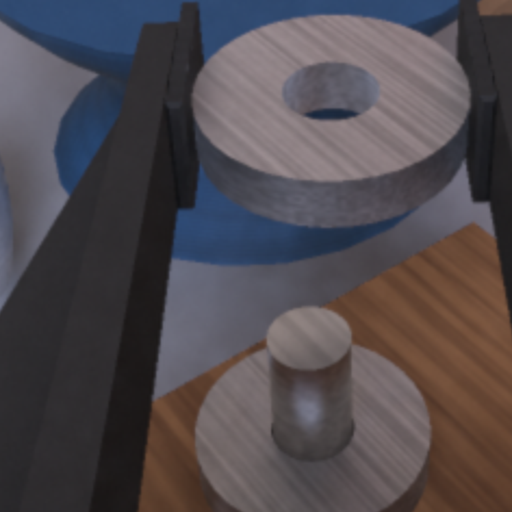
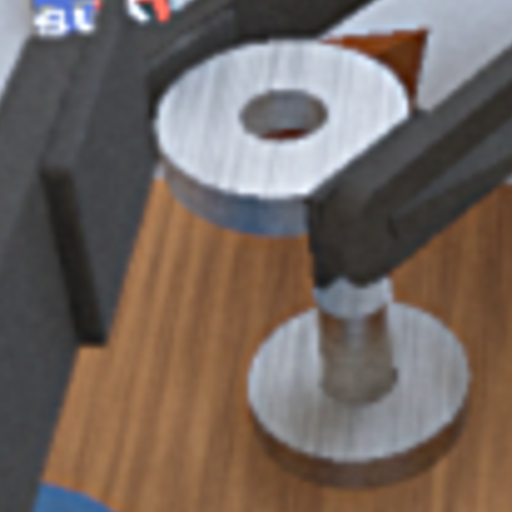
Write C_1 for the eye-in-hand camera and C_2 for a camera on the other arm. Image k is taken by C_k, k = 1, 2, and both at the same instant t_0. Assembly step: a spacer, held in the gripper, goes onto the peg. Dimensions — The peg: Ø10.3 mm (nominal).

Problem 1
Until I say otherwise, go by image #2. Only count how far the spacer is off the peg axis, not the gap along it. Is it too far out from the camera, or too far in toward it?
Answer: Too far in toward the camera, 2 mm.

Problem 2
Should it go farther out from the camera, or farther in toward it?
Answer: Farther out from the camera, 2 mm.

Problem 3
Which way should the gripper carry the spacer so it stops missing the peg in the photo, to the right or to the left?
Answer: It should carry it to the right.

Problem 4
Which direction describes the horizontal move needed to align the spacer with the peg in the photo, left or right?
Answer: Right
